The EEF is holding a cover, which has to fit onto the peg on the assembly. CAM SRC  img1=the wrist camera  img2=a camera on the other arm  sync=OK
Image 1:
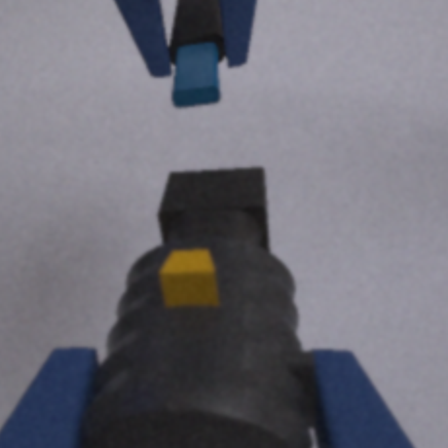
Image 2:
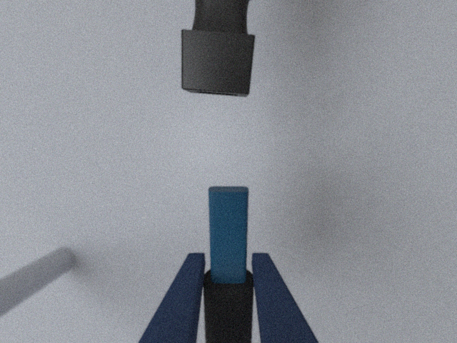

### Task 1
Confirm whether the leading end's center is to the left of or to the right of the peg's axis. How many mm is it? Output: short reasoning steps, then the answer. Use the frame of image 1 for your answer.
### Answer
Leading end at [218, 194], peg at [196, 97]
Gap along the axis ≈ 28.8 mm
Pushed straight on, it lands at [215, 129]
Its miss has a component of 19.4 px to the right
Scale that way ≈ 3.92 px/mm
Offset = 19.4 / 3.92 = 4.9 mm
Answer: right, 4.9 mm
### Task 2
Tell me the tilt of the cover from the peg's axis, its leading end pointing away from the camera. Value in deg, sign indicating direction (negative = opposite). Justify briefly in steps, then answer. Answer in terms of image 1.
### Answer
If it were straight, the cover would be seen about 36° from end-on
It's seen about 33° from end-on
Its rear end leans 36 - 33 = 3° nearer to the camera, so its leading end points further from the camera
Answer: +3
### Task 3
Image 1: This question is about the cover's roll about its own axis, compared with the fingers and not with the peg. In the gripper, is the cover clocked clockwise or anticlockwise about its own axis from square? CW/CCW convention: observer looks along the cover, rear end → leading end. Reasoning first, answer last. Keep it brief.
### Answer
Across its leading end, its midline runs from [172, 196] to [266, 191]
Square in the fingers, that would run from [171, 192] to [266, 196]
So it's rolled about 7° anticlockwise
Answer: anticlockwise
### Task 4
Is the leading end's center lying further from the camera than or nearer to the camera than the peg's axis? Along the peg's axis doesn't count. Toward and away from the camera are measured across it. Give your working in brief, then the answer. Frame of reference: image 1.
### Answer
Image 1: leading end at [218, 194], peg at [196, 97]
Image 2: leading end at [217, 93], peg at [228, 188]
Let g be the gap along the axis, d the offset away from image 1's camera, and s the offset to the right in image 1
s ≈ 4.9 mm
In image 1 it looks 20.2 mm out along the axis: 0.42 g + 0.91 d - 0.04 s = 20.2
In image 2 it looks 30.4 mm out along the axis: 0.94 g + 0.34 d + 0.05 s = 30.4
Solving: g = 28.8 mm, d = 9.1 mm
Answer: further
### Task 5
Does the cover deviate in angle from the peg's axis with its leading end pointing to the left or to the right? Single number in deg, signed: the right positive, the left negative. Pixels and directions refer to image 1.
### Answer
+5
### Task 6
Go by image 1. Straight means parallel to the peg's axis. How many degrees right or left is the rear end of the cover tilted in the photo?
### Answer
5° left.
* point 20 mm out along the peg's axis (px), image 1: [194, 136]
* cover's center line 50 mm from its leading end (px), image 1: [195, 415]
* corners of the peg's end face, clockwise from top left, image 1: [169, 91], [219, 84], [221, 102], [173, 109]
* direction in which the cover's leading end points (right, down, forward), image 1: [0.10, -0.44, 0.89]
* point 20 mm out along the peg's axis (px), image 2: [228, 121]
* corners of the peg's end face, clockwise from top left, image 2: [209, 186], [247, 186], [249, 191], [207, 191]
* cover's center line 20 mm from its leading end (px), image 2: [220, 18]
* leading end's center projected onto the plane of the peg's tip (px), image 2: [218, 179]
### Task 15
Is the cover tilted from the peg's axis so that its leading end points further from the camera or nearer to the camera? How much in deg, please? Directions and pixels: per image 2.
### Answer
further, 4°
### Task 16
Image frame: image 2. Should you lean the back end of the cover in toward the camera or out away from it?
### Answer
away
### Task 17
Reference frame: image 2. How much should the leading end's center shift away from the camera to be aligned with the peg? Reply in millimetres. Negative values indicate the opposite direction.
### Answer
-9.9
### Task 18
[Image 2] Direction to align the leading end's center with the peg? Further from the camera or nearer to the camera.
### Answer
nearer
